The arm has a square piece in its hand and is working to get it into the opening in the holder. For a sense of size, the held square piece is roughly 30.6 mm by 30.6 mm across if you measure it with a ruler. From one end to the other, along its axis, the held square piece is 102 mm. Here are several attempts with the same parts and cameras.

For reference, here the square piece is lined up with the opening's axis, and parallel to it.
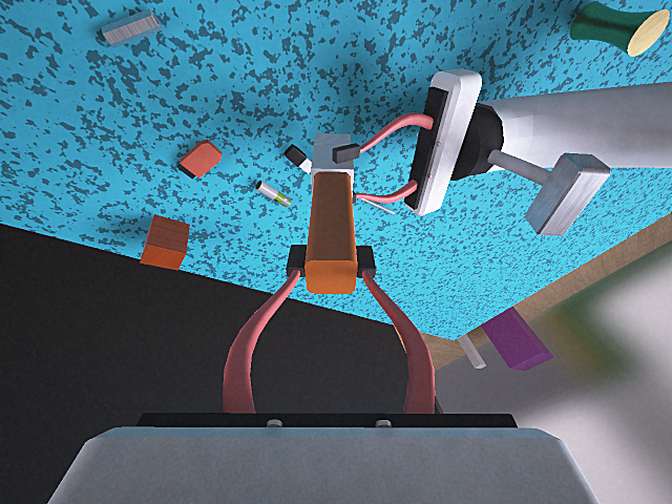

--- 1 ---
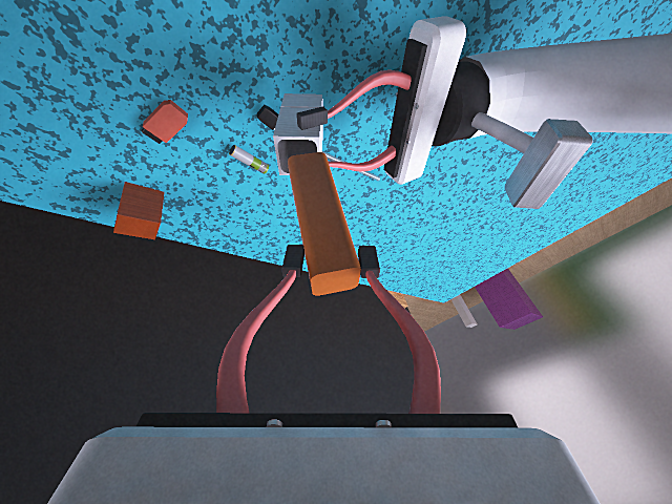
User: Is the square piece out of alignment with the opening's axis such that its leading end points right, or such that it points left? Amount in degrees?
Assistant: Left, 14°
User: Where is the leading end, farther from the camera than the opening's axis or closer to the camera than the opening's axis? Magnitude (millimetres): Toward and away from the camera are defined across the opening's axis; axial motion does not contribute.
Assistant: Farther, 2.8 mm
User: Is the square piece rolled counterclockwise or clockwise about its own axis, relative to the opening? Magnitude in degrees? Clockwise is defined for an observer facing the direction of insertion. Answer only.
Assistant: Counterclockwise, 1°
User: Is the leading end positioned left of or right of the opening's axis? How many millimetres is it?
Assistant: Right, 8.9 mm
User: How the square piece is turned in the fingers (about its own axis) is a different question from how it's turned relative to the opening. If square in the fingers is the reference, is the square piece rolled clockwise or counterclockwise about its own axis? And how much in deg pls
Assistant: 0°
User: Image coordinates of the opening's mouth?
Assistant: [298, 157]
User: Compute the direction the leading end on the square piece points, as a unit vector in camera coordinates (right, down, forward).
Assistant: [-0.22, -0.83, 0.51]

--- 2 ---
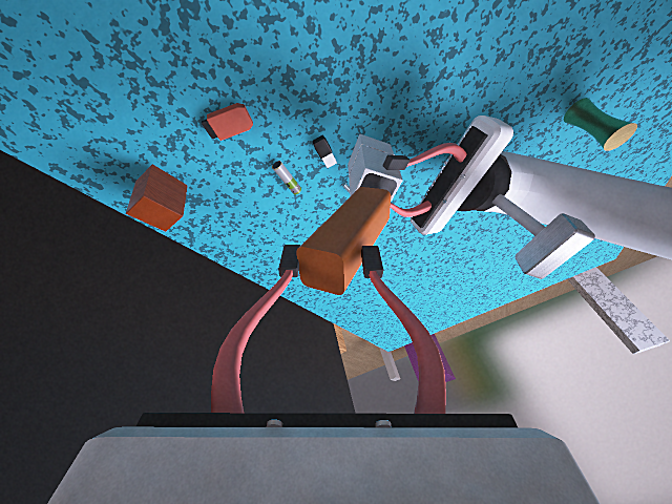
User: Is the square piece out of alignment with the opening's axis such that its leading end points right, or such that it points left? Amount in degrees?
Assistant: Right, 21°
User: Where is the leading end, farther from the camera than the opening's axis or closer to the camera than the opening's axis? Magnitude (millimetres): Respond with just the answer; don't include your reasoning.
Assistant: Farther, 3.4 mm
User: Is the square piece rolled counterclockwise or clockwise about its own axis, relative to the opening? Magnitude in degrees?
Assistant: Counterclockwise, 23°
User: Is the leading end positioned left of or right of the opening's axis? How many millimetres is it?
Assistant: Left, 4.7 mm
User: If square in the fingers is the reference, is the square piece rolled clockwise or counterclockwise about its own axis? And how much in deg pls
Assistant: Counterclockwise, 4°
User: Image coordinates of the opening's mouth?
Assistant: [376, 191]
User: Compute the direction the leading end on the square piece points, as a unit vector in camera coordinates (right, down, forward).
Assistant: [0.41, -0.52, 0.75]

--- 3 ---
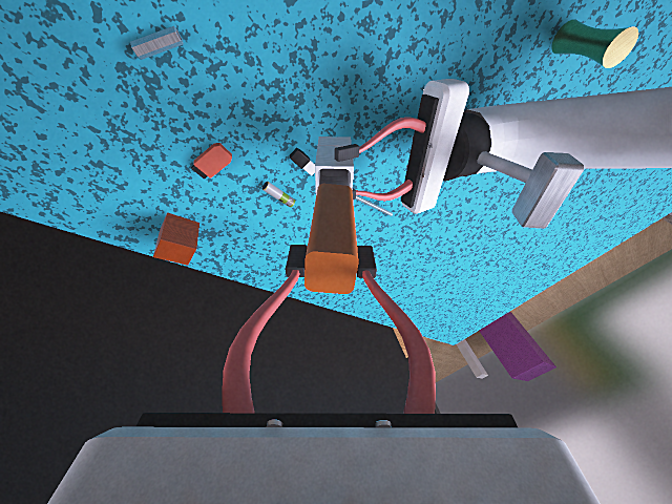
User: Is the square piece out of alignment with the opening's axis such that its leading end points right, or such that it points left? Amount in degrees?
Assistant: Right, 1°
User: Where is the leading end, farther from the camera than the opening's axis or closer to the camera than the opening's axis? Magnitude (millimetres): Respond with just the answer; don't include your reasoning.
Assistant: Farther, 3.0 mm
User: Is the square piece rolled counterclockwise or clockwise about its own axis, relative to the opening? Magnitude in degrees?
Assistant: Clockwise, 4°
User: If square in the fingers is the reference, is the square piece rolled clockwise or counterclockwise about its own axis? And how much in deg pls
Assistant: Clockwise, 4°
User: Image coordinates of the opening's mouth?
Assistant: [334, 184]
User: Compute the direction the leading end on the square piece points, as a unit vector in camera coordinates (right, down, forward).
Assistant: [0.01, -0.57, 0.82]

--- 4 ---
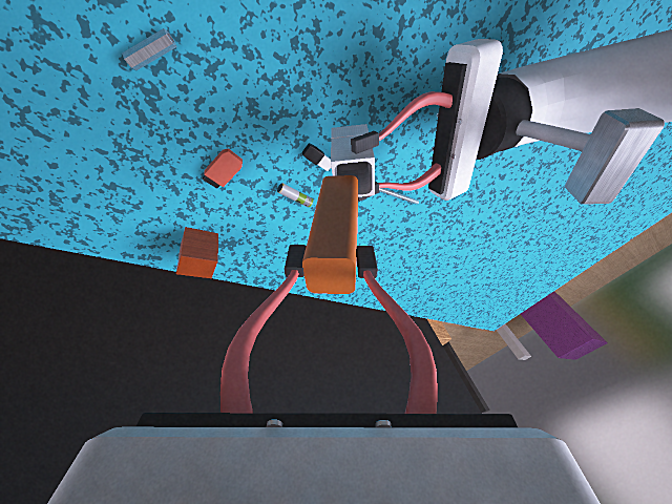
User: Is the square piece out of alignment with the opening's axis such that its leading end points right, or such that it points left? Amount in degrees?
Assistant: Right, 4°
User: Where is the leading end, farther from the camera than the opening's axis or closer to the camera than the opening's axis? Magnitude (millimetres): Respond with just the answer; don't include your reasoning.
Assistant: Farther, 10.0 mm
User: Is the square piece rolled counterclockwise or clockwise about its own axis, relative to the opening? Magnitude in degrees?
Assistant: Clockwise, 3°
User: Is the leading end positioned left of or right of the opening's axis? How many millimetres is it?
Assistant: Left, 12.0 mm
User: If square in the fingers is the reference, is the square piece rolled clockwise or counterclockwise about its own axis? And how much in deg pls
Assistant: Counterclockwise, 5°
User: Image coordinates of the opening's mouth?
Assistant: [353, 179]
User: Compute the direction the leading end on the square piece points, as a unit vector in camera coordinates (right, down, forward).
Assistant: [0.08, -0.66, 0.75]

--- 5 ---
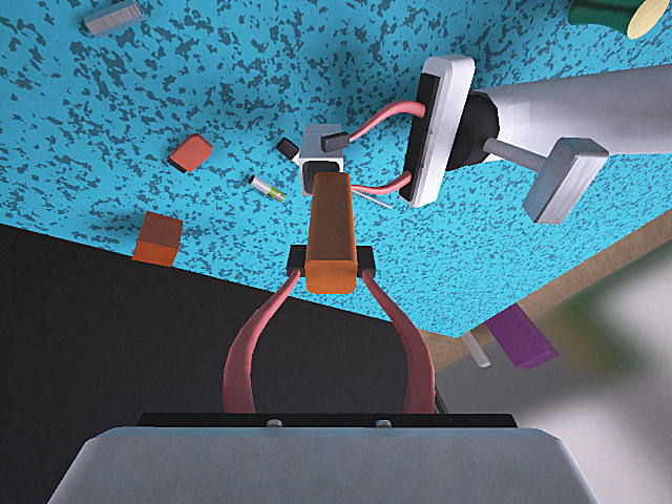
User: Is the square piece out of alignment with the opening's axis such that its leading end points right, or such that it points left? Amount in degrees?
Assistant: 0°
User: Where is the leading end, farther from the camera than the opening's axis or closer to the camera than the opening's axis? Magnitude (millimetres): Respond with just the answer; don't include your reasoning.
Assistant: Farther, 8.7 mm
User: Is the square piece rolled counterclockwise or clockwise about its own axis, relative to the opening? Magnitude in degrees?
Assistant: Clockwise, 1°
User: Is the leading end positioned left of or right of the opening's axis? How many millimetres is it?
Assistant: Right, 9.5 mm
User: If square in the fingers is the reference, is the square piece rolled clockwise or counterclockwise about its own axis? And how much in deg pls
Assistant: 0°
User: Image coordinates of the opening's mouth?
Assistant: [321, 178]
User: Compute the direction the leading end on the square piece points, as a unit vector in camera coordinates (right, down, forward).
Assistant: [0.00, -0.69, 0.72]

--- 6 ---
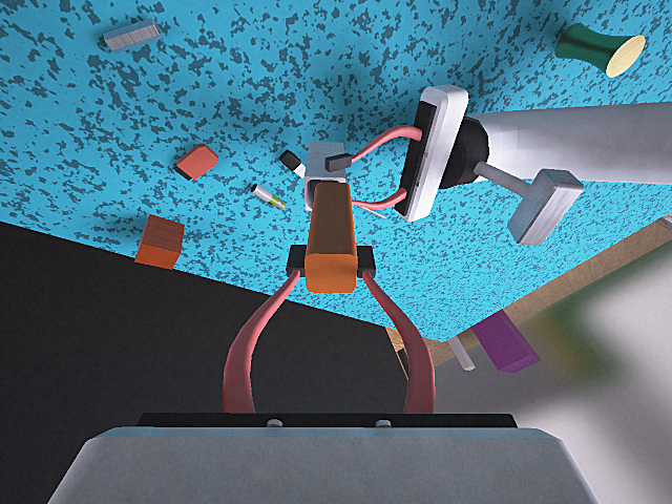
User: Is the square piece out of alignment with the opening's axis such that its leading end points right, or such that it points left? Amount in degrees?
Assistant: Right, 1°
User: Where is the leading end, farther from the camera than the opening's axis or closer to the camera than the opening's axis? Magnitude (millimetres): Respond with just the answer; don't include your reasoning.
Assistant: Closer, 0.6 mm
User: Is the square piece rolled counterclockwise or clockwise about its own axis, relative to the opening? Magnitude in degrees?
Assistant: Counterclockwise, 2°
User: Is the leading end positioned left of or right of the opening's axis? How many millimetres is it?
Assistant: Right, 7.6 mm
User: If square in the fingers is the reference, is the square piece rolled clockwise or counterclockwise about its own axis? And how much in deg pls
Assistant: 0°
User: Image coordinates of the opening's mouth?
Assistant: [324, 195]
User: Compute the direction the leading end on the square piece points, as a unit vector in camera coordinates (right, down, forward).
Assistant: [0.00, -0.59, 0.81]

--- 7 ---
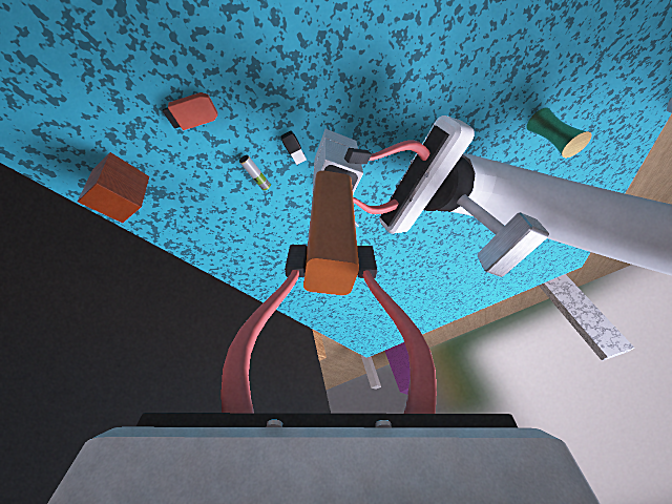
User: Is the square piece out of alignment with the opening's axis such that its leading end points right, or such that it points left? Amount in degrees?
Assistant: Right, 2°
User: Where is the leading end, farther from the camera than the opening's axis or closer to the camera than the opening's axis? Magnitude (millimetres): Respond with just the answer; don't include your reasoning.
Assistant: Closer, 1.8 mm
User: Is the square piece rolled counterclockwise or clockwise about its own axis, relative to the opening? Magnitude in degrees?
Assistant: Counterclockwise, 11°
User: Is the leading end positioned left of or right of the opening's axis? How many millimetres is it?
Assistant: Left, 5.0 mm
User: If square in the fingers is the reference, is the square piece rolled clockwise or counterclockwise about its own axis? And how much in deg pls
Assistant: Clockwise, 9°
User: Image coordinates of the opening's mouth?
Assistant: [337, 184]
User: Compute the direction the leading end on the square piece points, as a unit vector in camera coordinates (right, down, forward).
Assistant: [0.00, -0.69, 0.72]
